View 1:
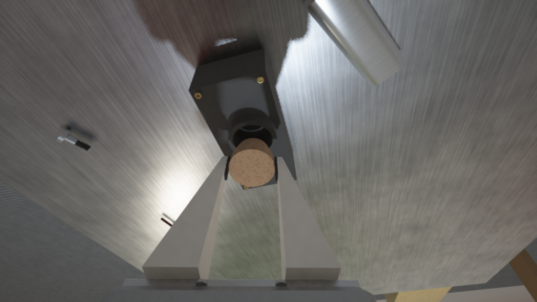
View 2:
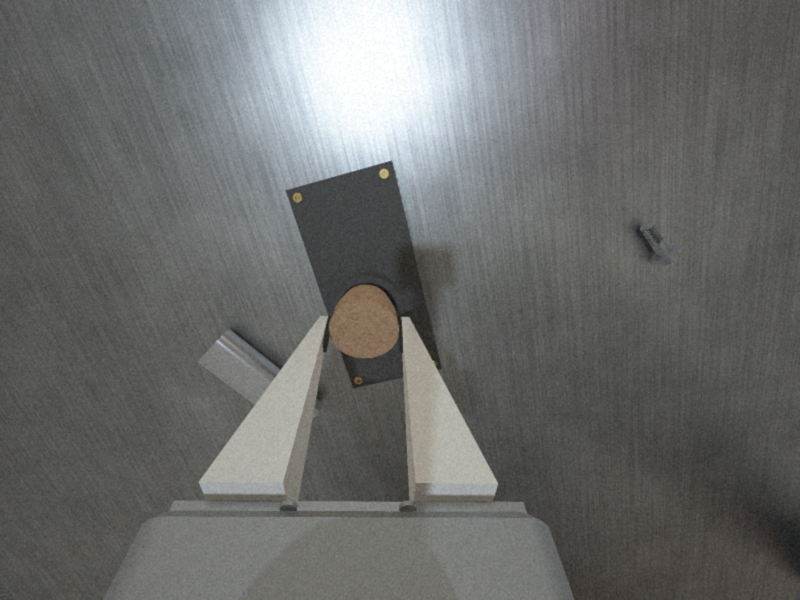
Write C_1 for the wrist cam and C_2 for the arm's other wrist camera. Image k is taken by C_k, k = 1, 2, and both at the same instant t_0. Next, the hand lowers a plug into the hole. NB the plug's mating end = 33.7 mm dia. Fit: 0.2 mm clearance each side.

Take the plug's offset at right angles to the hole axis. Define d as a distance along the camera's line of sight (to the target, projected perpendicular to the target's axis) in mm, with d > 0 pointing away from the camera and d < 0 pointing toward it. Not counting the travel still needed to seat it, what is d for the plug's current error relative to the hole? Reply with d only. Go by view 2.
-6

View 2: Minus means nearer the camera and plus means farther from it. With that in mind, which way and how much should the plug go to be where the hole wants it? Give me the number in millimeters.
+6 mm

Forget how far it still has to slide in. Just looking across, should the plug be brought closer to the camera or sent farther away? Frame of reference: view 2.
farther away

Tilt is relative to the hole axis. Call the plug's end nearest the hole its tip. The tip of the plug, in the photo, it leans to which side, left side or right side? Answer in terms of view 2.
left

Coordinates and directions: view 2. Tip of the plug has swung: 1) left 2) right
1

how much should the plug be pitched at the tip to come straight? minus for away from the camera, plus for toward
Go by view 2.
-11°

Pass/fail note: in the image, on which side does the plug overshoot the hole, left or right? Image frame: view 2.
Left

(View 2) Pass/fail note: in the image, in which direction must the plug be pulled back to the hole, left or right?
Right

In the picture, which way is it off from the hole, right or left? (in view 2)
left
